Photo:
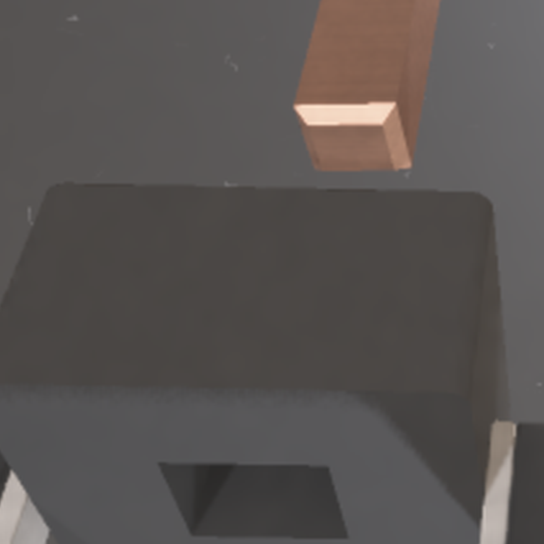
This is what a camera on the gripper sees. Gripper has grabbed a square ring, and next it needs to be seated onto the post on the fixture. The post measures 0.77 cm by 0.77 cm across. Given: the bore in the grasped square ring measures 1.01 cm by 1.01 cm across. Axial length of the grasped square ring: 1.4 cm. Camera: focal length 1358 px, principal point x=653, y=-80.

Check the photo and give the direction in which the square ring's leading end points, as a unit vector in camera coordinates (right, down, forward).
[0.00, -0.67, 0.74]

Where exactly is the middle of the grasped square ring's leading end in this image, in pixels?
x=300, y=307

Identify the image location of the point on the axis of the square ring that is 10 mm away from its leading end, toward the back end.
x=269, y=445

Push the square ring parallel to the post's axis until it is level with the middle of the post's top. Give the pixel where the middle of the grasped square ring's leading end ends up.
x=334, y=157

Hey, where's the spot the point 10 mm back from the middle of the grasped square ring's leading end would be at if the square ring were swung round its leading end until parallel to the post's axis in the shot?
x=269, y=445

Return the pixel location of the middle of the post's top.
x=351, y=147

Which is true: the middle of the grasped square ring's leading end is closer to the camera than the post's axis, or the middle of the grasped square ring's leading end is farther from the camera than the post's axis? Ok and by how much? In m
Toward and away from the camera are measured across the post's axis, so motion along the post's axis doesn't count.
Farther, 0.002 m

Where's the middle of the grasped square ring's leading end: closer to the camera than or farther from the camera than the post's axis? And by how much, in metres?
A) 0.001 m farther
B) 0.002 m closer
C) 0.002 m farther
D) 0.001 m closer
C

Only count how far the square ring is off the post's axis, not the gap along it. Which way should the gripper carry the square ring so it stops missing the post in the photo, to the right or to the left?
It should carry it to the right.

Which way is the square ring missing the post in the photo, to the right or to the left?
It's missing it to the left.

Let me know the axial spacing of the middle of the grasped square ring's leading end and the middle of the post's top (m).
0.013 m

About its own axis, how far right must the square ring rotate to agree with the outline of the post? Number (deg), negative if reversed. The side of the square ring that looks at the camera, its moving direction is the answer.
-4
